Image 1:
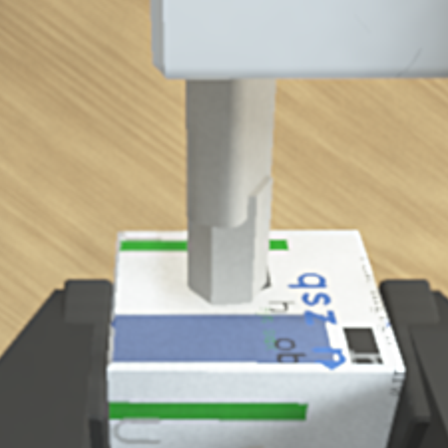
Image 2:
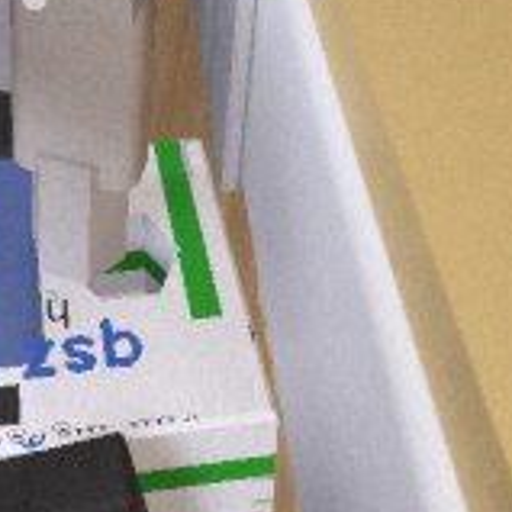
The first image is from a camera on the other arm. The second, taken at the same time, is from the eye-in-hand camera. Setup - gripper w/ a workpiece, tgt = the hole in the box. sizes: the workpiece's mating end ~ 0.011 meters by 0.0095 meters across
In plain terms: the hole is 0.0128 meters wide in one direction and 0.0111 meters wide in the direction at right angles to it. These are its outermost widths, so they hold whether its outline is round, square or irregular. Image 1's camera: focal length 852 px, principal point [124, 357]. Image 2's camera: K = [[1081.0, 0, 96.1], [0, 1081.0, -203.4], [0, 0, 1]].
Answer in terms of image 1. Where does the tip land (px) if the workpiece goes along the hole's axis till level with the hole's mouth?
[226, 293]
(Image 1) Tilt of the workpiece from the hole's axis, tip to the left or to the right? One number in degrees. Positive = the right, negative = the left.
2
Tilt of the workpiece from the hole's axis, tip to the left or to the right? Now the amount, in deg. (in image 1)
2 degrees right
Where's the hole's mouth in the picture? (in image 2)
[122, 255]
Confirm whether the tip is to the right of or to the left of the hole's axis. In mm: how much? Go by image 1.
0 mm
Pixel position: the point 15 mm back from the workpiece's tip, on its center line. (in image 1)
[229, 187]
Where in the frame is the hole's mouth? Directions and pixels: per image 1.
[231, 274]
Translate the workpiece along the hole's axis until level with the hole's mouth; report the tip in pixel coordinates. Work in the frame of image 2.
[79, 253]
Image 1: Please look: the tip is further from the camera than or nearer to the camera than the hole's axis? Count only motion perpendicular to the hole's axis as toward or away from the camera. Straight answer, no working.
nearer
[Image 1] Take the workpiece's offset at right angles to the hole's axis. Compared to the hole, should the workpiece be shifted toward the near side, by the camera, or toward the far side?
Toward the far side, 5 mm.
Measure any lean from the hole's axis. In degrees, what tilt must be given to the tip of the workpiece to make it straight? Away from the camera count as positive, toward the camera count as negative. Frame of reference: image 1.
+3°
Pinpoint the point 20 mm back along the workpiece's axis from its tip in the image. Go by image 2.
[81, 103]
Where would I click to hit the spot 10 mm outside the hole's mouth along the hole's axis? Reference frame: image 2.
[121, 189]
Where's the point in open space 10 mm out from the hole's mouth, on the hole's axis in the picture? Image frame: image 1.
[235, 213]
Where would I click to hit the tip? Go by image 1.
[227, 286]
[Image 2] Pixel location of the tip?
[78, 245]
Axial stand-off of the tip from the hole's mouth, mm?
1 mm
